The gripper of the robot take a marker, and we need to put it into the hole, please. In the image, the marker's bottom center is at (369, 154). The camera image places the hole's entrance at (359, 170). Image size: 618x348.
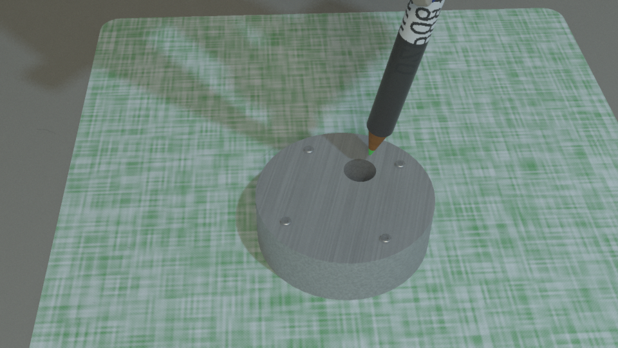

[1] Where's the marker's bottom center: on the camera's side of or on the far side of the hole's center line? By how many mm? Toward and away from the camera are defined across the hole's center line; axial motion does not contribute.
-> far side, 5.7 mm
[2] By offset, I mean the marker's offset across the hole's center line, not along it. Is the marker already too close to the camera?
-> No
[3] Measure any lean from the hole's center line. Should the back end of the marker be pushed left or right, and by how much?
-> Left, 10°
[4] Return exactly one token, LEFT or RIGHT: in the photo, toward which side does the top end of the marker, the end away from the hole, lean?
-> RIGHT
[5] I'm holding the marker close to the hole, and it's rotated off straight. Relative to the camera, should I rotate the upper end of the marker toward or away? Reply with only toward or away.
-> away
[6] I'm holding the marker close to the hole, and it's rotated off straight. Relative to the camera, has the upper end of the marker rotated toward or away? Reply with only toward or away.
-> toward
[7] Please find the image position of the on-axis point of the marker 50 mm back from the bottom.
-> (399, 72)
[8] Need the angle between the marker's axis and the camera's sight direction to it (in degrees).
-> 40°
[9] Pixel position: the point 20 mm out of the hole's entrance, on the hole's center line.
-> (362, 134)
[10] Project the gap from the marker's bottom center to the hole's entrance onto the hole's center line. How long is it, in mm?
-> 4.3 mm
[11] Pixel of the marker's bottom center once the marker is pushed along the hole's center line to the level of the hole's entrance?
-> (369, 161)
